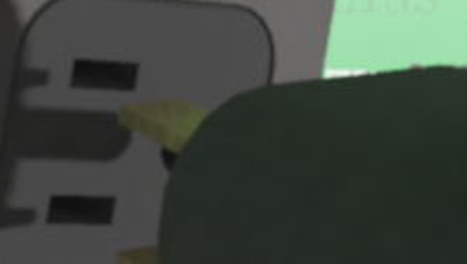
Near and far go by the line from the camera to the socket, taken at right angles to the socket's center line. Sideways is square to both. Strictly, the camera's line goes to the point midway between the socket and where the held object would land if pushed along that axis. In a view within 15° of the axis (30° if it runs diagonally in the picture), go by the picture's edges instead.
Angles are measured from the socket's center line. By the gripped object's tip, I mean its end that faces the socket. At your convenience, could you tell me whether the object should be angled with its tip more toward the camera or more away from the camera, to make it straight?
Toward

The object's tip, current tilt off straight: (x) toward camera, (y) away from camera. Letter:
y

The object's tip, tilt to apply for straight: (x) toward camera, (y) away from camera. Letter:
x

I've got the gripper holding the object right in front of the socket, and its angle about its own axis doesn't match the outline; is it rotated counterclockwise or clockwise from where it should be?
It's rotated 9° counterclockwise from where it should be.

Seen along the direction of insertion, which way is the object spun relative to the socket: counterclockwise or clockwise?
It's spun counterclockwise.

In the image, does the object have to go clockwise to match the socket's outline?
Yes.

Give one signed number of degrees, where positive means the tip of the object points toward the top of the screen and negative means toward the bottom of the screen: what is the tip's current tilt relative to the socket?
-2

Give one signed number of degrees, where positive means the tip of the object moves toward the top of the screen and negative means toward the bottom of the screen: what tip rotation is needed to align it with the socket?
2
